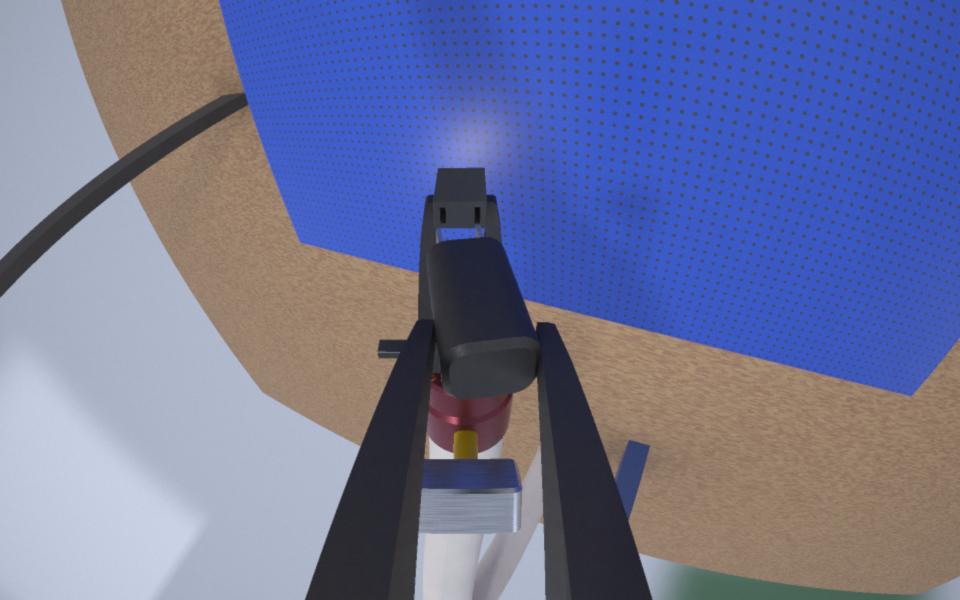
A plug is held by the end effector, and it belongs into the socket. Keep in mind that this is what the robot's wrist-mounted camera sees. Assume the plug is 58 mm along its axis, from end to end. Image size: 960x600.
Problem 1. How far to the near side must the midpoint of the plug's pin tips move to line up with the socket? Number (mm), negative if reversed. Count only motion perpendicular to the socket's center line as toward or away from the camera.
-5
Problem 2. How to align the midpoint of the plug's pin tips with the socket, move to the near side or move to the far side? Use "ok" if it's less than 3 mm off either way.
Far side
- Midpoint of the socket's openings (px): (460, 215)
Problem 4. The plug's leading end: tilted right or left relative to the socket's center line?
Left
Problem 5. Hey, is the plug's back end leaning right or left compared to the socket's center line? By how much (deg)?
9 degrees right
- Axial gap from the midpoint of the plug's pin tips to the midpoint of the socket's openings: 21 mm
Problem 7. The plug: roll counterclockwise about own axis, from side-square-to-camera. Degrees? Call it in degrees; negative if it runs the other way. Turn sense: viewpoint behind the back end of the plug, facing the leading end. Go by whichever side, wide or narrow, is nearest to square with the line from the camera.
-10
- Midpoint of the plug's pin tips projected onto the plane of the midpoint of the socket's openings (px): (459, 202)
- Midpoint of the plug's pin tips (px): (458, 234)
